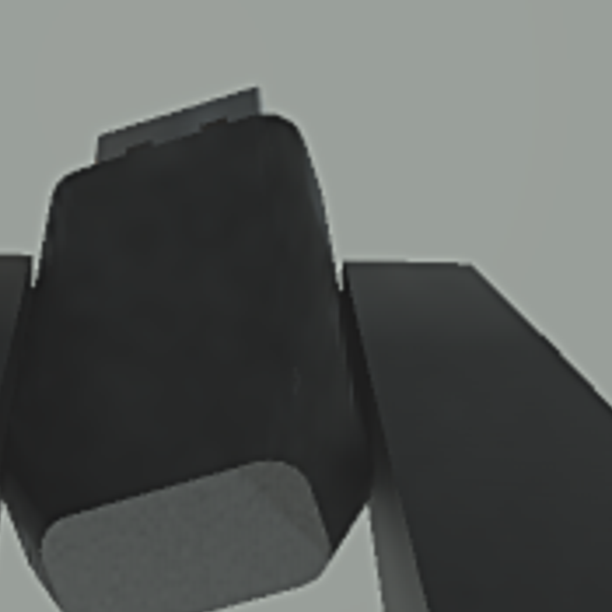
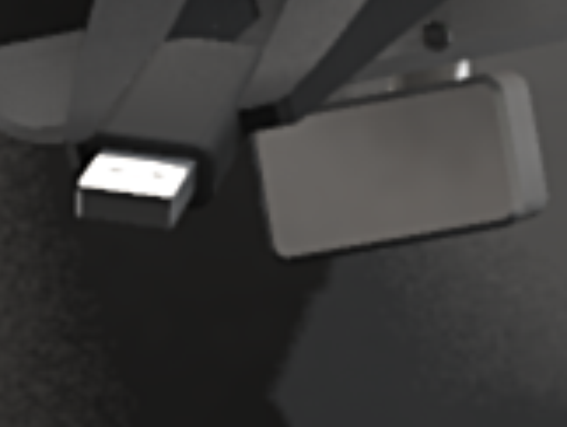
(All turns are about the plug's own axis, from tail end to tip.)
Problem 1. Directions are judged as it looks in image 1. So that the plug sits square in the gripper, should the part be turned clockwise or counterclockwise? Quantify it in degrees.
Clockwise, 19.2°

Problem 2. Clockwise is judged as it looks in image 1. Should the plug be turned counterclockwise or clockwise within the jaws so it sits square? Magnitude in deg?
Clockwise, 19.2°

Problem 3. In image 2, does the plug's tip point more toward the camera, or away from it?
Toward

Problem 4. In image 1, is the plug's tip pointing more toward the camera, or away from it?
Away

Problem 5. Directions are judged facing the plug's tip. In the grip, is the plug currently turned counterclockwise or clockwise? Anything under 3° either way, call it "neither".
Clockwise

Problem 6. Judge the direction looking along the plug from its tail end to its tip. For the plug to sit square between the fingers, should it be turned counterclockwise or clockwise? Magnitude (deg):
Clockwise, 19.2°
